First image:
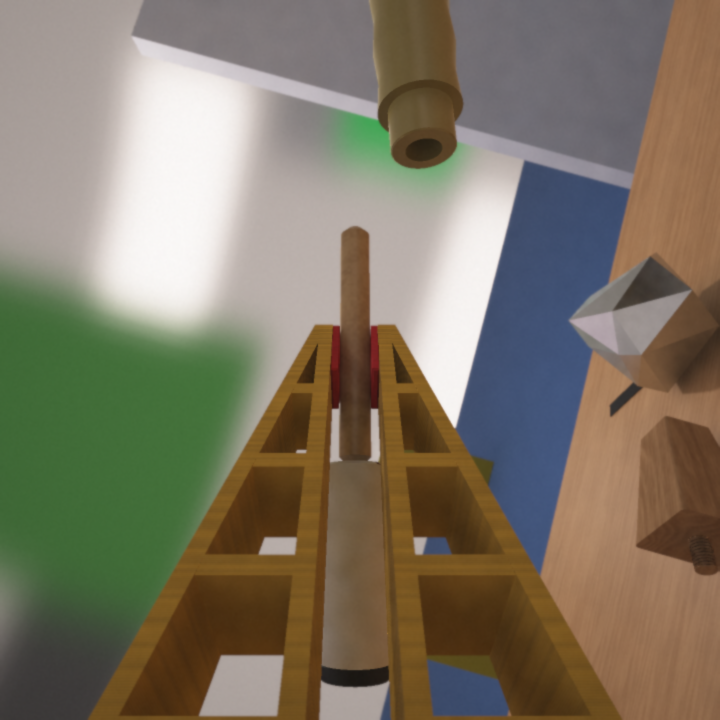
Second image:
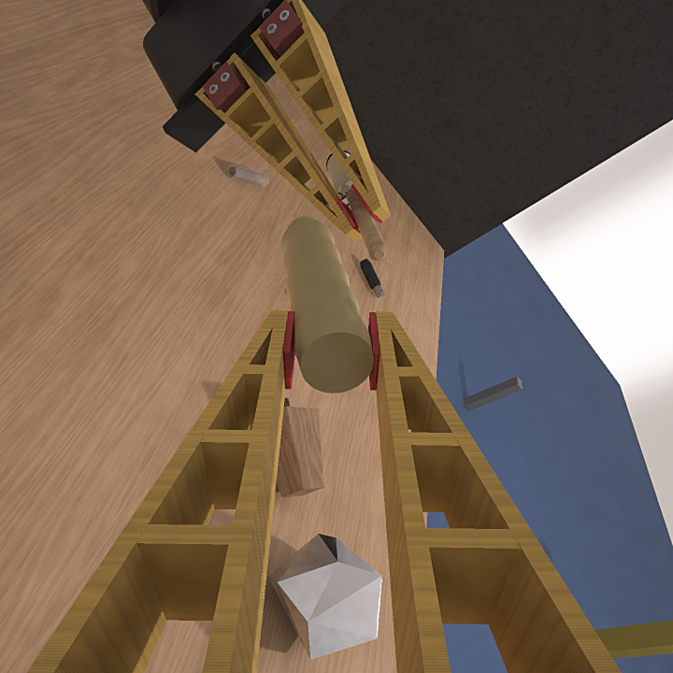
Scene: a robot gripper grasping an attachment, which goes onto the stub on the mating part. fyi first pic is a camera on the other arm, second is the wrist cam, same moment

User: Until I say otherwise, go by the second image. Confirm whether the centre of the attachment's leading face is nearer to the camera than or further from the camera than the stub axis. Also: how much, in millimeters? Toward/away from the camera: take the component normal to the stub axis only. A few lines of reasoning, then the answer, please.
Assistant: The second image: leading end at (305, 234), stub at (379, 254)
The first image: leading end at (423, 150), stub at (355, 230)
Let g be the gap along the axis, d the offset away from the second image's camera, and s the offset to the right in the second image
s ≈ -23.8 mm
In the second image it looks -17.3 mm out along the axis: 0.52 g + 0.85 d + 0.1 s = -17.3
In the first image it looks 16.5 mm out along the axis: 0.85 g - 0.48 d - 0.2 s = 16.5
Solving: g = 2.9 mm, d = -19.3 mm
Answer: 19.3 mm nearer
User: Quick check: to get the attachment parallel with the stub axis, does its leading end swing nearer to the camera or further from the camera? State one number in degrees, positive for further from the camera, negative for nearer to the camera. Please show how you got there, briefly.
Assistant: If it were straight, the attachment would be seen about 27° from end-on
It's seen about 22° from end-on
Its tail end leans 27 - 22 = 5° nearer to the camera, so its leading end points further from the camera
Answer: -5
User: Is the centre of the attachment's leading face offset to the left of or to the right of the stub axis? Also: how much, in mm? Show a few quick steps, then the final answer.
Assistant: Leading end at (305, 234), stub at (379, 254)
Gap along the axis ≈ 2.8 mm
Pushed straight on, it lands at (304, 231)
Its miss has a component of 63.9 px to the left
Scale that way ≈ 2.69 px/mm
Offset = 63.9 / 2.69 = 23.8 mm
Answer: 23.8 mm left
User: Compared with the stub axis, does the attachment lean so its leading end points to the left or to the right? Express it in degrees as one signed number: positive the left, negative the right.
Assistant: 1
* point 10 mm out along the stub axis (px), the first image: (355, 196)
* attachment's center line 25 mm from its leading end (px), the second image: (312, 263)
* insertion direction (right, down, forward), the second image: [-0.14, -0.61, 0.78]
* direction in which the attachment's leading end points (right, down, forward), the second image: [-0.13, -0.54, 0.83]
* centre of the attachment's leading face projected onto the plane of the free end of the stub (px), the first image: (424, 161)
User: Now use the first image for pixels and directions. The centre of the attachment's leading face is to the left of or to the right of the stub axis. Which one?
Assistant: right
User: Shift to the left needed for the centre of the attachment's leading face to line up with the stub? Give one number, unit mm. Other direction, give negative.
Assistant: 16.3
